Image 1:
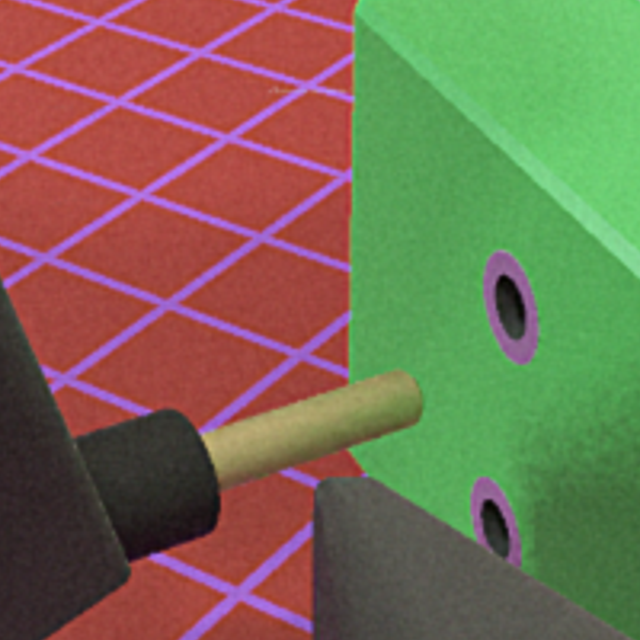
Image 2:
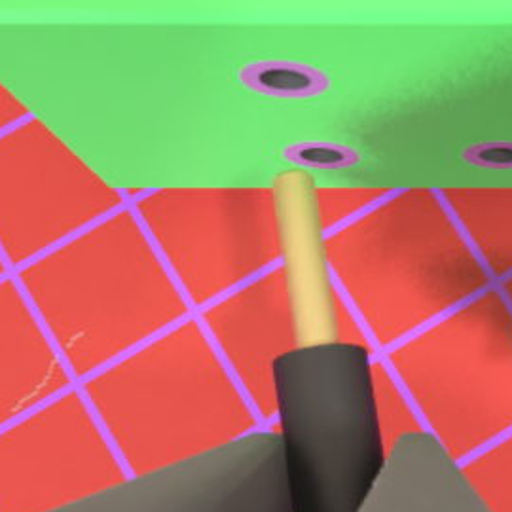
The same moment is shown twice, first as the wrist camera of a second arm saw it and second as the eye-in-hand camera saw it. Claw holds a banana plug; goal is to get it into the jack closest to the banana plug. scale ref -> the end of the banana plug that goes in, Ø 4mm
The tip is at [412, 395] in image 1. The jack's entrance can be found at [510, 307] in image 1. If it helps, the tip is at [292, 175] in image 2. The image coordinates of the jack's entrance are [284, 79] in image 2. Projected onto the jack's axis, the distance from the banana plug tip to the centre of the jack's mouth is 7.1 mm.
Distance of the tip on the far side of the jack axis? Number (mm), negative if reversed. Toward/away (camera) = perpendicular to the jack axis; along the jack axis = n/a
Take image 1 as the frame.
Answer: 3.4
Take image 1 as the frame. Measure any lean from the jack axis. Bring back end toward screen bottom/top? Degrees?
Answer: Toward screen top, 4°
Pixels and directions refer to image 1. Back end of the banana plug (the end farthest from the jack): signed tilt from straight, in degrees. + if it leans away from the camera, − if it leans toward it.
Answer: -10°
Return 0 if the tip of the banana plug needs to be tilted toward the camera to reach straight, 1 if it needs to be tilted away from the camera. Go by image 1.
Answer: 0
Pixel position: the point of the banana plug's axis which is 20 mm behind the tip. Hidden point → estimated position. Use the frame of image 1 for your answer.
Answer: [158, 481]
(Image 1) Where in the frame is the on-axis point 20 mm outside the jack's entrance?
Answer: [235, 372]
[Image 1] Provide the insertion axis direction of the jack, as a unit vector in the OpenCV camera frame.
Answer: [0.93, -0.23, 0.29]
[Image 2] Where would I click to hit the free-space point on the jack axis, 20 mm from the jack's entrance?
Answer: [277, 294]
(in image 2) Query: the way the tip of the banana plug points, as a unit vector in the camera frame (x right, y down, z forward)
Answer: [-0.18, -0.96, 0.20]
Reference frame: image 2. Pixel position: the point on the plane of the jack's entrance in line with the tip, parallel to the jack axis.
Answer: [294, 103]
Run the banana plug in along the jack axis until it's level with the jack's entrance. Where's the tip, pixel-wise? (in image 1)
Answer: [505, 372]
